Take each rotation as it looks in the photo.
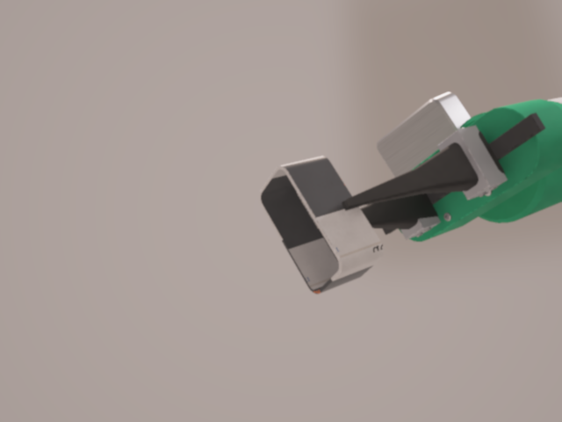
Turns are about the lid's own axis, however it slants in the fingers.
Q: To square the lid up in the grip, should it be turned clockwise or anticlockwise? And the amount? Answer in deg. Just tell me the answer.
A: 7 deg clockwise
